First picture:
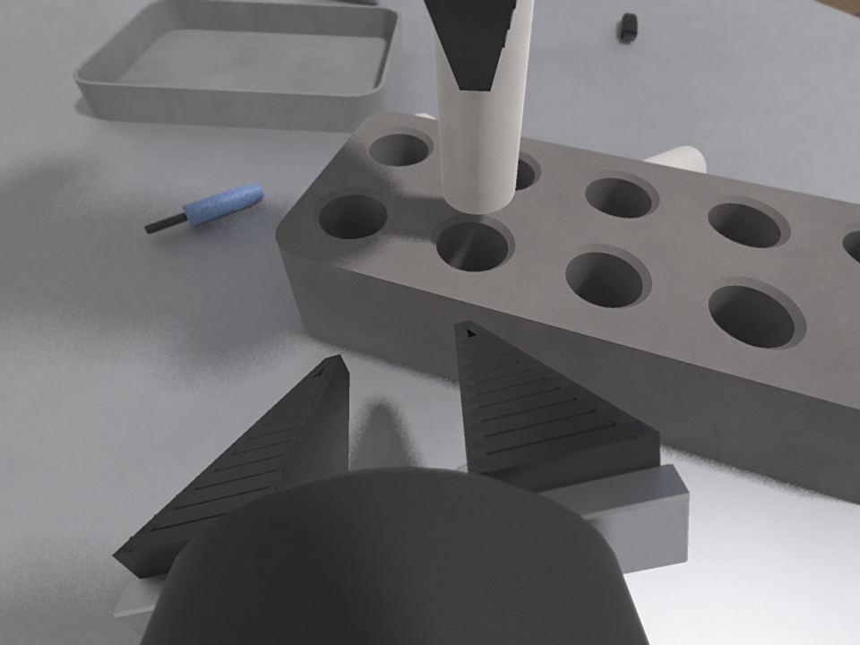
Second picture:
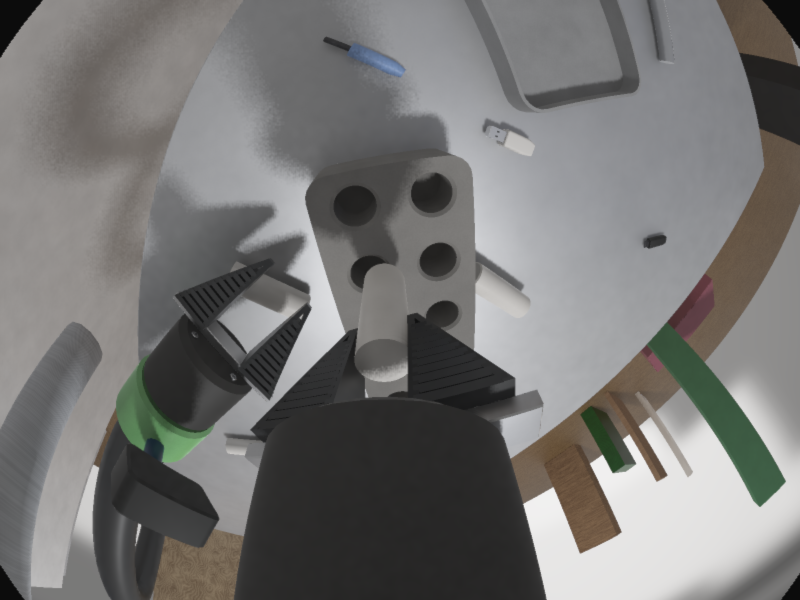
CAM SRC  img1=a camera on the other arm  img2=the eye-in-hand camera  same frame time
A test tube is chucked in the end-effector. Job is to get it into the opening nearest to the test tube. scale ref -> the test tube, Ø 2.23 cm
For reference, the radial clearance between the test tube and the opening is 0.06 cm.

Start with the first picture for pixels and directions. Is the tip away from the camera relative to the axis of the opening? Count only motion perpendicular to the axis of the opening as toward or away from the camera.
yes
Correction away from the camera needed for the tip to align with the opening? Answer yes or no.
no
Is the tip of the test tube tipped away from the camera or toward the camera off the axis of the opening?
away
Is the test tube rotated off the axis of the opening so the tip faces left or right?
right
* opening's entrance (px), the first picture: (472, 241)
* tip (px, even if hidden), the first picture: (478, 191)
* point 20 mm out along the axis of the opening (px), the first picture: (478, 189)
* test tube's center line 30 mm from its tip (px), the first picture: (480, 100)
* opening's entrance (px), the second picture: (369, 274)
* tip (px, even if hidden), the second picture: (384, 281)
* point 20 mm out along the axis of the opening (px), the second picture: (371, 292)
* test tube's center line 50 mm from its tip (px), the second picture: (384, 338)
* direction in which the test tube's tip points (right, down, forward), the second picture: [-0.05, -0.56, 0.83]
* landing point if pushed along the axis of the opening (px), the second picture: (382, 269)
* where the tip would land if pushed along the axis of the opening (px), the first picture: (474, 224)
